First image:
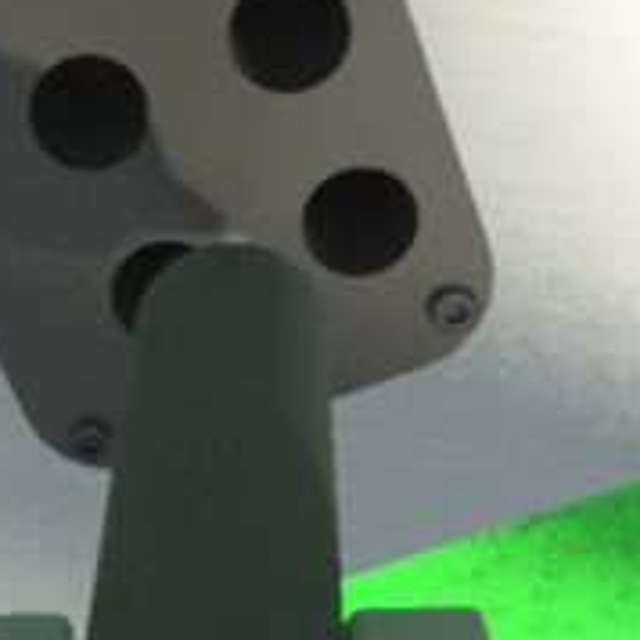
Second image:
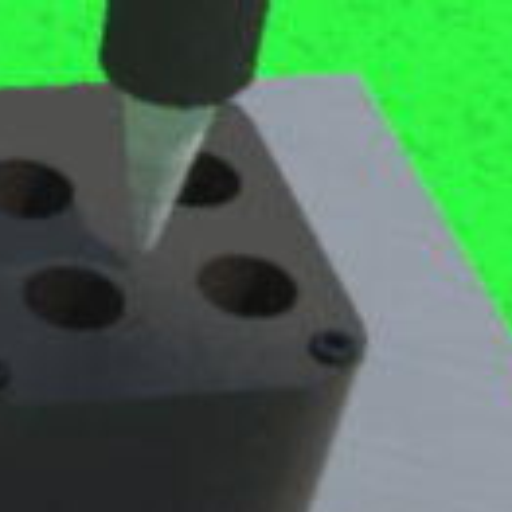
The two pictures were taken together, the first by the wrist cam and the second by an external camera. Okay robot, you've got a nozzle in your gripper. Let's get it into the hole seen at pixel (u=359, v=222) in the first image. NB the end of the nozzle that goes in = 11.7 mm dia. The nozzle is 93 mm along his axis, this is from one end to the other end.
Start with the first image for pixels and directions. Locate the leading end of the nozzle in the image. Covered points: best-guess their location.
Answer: (235, 243)
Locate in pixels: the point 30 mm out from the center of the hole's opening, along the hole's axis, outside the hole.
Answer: (392, 349)
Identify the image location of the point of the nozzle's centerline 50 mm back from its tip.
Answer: (224, 464)
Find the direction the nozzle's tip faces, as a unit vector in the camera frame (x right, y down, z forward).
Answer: [0.07, -0.48, 0.88]
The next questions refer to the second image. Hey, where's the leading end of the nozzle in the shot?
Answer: (143, 243)
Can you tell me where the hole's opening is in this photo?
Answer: (247, 286)
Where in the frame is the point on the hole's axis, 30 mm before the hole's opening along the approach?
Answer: (313, 61)
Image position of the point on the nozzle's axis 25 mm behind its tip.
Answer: (179, 48)
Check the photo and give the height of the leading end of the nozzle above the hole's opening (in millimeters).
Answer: 3.8 mm
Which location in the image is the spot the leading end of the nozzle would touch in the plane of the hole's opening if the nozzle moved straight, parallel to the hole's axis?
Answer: (137, 270)
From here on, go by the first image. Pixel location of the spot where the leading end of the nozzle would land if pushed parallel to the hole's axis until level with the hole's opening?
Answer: (233, 229)
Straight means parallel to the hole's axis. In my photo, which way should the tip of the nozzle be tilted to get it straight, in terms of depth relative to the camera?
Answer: Toward the camera
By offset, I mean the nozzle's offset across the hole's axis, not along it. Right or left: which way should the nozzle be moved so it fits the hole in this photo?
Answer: right
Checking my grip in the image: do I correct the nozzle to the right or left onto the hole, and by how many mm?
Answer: Right, 12.8 mm
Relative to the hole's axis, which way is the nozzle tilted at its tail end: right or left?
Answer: left
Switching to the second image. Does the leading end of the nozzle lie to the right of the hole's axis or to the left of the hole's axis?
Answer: left
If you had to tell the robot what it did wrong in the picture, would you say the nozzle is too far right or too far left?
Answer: I'd say it's too far left.
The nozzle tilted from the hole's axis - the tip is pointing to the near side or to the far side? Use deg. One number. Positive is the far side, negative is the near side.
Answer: -2
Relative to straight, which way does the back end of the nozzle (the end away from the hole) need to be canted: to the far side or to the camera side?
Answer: Camera side
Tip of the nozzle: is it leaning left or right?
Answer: Right.
